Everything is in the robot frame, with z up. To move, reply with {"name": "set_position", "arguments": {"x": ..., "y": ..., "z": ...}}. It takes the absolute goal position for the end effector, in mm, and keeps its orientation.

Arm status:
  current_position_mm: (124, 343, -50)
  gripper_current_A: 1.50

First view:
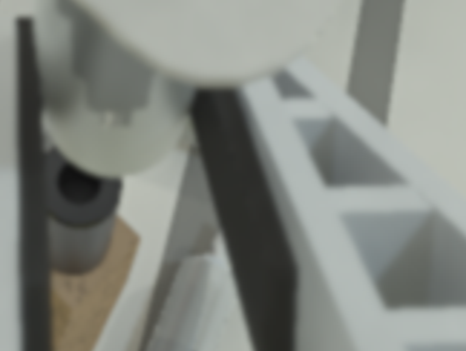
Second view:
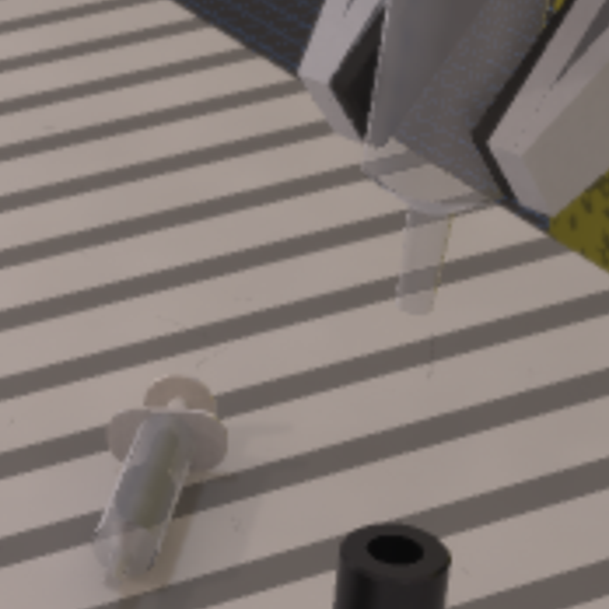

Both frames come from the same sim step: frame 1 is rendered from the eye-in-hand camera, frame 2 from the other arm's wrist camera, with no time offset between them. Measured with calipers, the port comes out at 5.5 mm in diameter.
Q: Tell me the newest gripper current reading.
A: 1.50 A
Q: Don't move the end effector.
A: {"name": "set_position", "arguments": {"x": 124, "y": 343, "z": -50}}
